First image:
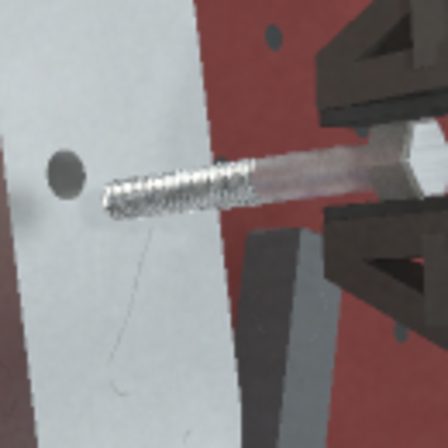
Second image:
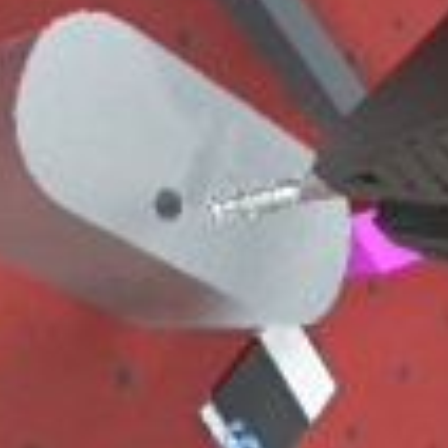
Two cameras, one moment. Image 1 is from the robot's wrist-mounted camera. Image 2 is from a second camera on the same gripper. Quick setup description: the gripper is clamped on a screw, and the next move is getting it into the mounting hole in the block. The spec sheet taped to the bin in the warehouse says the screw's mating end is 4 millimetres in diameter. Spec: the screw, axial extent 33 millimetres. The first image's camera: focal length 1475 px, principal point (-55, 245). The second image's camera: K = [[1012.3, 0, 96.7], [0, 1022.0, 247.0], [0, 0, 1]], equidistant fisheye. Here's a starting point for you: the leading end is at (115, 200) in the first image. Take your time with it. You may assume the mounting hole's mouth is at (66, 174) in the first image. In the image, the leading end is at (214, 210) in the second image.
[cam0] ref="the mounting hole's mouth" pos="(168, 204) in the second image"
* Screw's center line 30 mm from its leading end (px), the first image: (393, 163)
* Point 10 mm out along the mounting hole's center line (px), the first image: (138, 165)
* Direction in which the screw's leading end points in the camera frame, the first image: [-0.65, 0.08, 0.76]
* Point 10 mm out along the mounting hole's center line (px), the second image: (216, 197)
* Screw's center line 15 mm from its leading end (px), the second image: (294, 192)
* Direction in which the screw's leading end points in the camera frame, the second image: [-0.60, 0.13, 0.79]
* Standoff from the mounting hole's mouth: 6.7 mm
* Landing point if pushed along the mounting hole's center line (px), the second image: (183, 214)
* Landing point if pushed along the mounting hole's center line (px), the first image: (68, 205)
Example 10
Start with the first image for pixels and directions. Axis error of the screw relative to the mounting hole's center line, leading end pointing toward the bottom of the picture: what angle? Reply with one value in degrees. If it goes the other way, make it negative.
1
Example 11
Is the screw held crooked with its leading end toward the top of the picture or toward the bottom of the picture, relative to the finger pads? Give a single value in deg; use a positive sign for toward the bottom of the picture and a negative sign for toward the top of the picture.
1
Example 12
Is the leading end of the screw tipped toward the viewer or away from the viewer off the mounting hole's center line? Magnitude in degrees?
Toward, 4°
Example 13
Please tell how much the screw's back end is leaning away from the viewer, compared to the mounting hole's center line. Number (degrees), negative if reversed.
4
